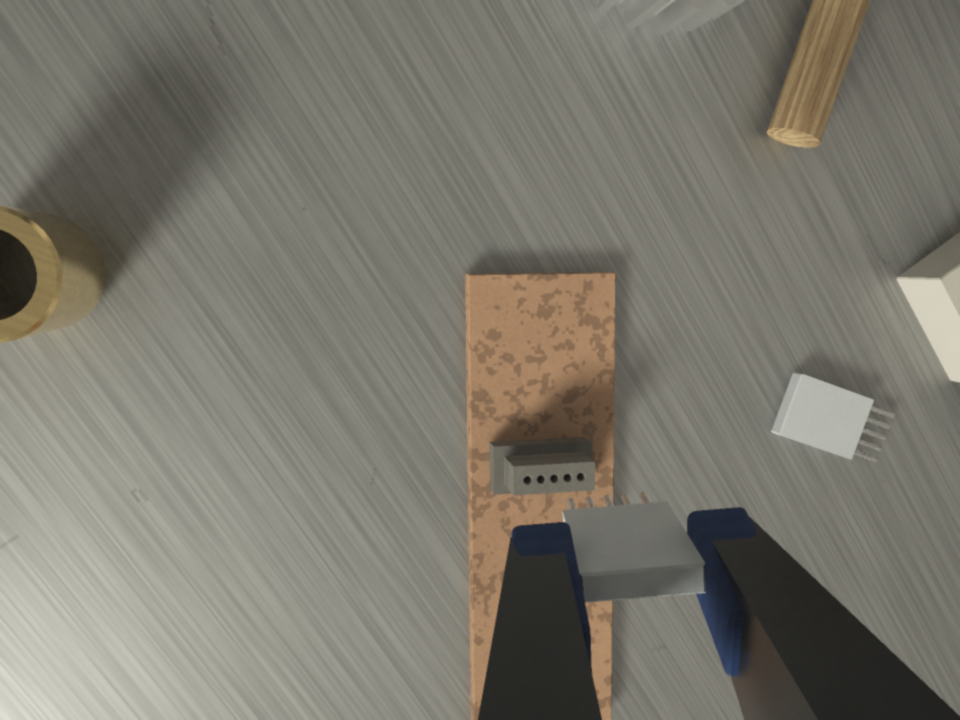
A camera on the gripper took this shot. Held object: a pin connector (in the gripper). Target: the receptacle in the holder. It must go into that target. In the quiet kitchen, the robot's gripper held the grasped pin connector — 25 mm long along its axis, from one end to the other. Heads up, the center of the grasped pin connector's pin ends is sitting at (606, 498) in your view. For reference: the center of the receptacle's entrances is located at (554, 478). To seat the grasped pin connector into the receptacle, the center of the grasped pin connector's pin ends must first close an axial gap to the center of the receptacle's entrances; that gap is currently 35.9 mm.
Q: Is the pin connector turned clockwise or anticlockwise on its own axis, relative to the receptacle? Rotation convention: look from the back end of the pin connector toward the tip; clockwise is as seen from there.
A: anticlockwise
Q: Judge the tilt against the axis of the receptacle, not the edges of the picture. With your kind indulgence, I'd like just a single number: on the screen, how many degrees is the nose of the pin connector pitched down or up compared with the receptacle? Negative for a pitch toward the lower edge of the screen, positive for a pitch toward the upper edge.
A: +5°
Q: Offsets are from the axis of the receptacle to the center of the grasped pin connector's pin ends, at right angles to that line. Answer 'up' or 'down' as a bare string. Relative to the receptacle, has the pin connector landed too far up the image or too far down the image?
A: up
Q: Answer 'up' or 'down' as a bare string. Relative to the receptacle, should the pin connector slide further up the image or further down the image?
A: down
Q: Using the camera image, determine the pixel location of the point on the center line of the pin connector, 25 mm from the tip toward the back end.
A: (642, 582)
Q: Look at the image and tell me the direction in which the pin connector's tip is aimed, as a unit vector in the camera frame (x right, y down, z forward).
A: [0.00, -0.20, 0.98]
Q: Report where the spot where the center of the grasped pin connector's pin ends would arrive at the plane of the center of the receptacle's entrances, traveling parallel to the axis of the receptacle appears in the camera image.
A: (540, 442)
